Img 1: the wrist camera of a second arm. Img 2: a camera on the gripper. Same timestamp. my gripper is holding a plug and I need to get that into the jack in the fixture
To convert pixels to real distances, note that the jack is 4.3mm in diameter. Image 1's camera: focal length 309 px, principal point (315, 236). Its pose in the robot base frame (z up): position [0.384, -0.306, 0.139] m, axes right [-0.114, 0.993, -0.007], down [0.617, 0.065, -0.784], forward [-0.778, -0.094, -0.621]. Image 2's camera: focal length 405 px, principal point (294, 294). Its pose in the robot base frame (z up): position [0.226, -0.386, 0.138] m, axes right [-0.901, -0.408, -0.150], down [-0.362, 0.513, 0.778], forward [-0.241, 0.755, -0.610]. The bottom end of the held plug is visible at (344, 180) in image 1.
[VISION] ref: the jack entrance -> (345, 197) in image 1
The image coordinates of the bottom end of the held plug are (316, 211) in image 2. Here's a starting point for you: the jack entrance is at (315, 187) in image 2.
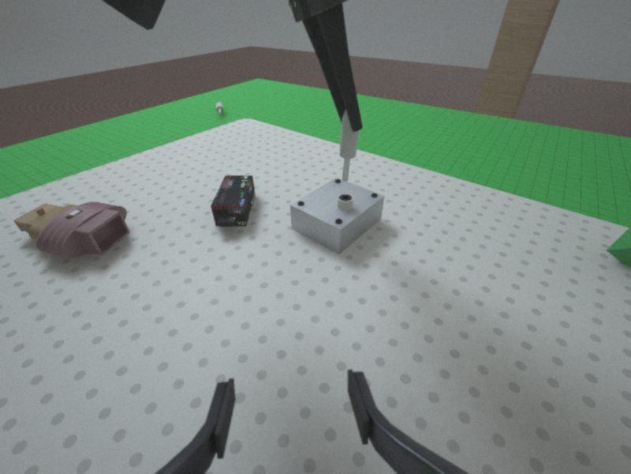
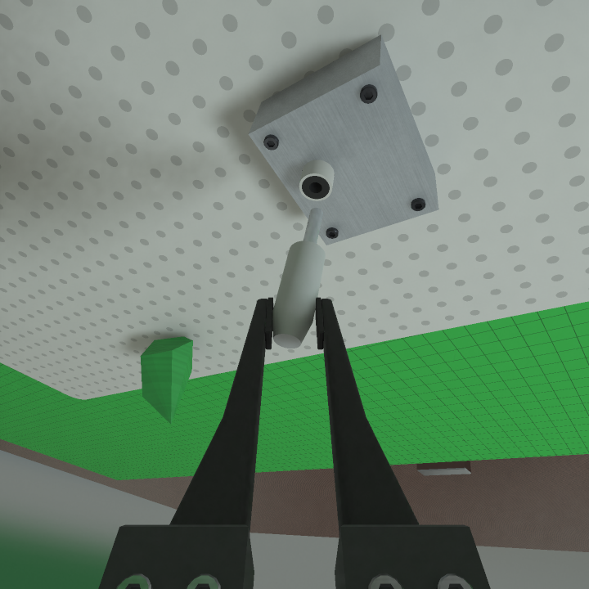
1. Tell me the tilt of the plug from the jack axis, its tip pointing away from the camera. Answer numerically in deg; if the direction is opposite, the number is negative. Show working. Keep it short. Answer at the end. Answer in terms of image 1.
Tip at (344, 180)
30 mm back along its center line: (349, 136)
If it were straight, that would be at (347, 135)
The difference has a component of 0.4 px towards the camera
At about 0.61 px/mm, that's 0.4 / 0.61 = 0.7 mm
Its rear end leans asin(0.7 / 30) = 1° that way, so its tip points away from the camera
=> +1

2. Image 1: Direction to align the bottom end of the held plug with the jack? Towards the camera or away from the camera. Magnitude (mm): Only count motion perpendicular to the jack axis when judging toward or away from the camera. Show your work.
Image 1: tip at (344, 180), jack at (345, 197)
Image 2: tip at (316, 211), jack at (315, 187)
Let g be the gap along the axis, d the offset away from image 1's camera, and s the offset to the right in image 1
s ≈ -1.1 mm
In image 1 it looks 11.1 mm out along the axis: 0.86 g + 0.52 d = 11.1
In image 2 it looks 1.8 mm across the axis (right is positive): 0.96 d - 0.3 s = 1.8
Solving: g = 12.0 mm, d = 1.5 mm
=> Towards, 1.5 mm

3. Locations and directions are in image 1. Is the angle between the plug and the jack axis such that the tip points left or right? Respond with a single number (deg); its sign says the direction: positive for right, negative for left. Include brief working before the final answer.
Tip at (344, 180)
30 mm back along its center line: (349, 136)
If it were straight, that would be at (347, 135)
The difference has a component of 2.0 px right
At about 1.67 px/mm, that's 2.0 / 1.67 = 1.2 mm
Its rear end leans asin(1.2 / 30) = 2° that way, so its tip points left
=> -2
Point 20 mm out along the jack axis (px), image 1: (347, 170)
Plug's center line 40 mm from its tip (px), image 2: (292, 318)
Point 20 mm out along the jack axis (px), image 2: (307, 229)
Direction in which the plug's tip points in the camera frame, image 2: [0.19, -0.79, 0.58]
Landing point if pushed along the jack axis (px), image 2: (321, 187)
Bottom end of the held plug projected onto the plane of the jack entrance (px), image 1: (344, 196)
